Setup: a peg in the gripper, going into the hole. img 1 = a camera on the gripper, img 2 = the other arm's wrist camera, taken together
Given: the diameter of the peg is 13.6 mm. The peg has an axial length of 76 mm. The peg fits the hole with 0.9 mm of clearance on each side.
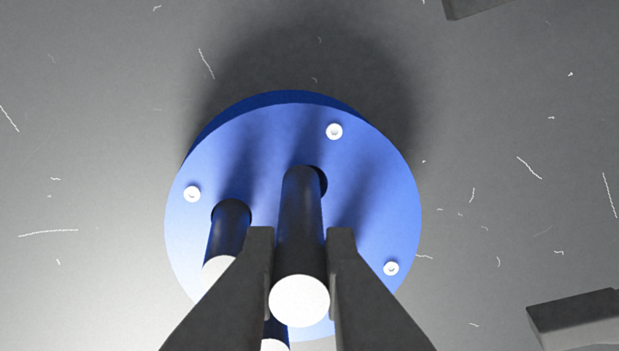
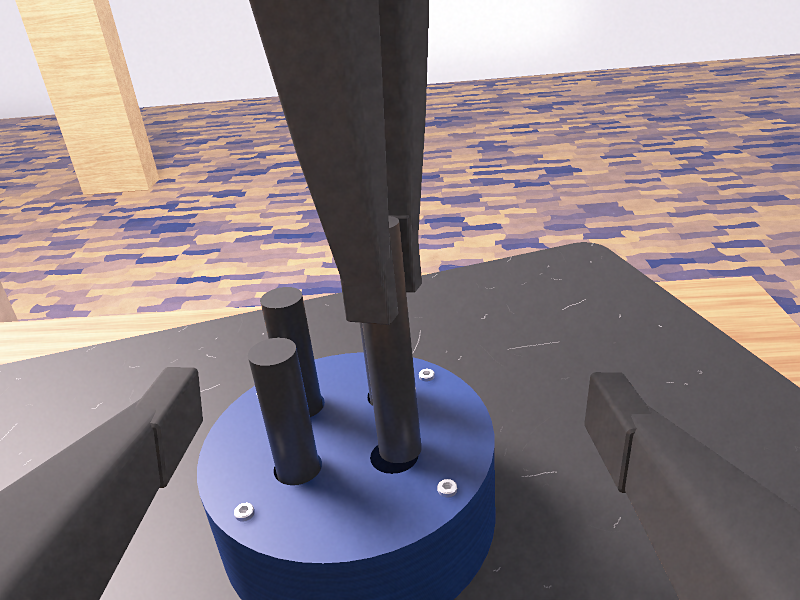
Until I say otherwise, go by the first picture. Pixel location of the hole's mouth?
(307, 184)

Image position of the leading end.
(300, 182)

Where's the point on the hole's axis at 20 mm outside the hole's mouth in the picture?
(313, 203)

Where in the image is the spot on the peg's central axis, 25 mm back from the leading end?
(300, 209)

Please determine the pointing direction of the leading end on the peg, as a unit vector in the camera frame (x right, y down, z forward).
[0.00, -0.33, 0.94]

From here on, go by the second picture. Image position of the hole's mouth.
(394, 455)

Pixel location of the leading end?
(400, 449)

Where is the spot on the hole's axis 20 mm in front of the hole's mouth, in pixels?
(388, 406)

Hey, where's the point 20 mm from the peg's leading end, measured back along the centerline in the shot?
(394, 396)

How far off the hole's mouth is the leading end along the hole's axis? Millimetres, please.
0.8 mm

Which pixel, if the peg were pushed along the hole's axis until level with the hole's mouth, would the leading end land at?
(400, 451)

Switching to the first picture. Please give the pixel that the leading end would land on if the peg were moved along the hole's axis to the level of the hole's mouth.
(300, 181)

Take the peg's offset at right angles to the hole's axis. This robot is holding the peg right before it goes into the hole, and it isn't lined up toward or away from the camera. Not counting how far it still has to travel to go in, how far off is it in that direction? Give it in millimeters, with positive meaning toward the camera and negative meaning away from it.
+1.9 mm

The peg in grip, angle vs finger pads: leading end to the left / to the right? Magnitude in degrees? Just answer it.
0 degrees

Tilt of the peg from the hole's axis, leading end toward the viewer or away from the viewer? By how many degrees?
1 degree toward

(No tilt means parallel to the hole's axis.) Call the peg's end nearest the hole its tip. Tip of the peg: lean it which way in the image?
Left

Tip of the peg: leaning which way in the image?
Right

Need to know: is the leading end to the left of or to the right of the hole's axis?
Left

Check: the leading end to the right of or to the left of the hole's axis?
Left
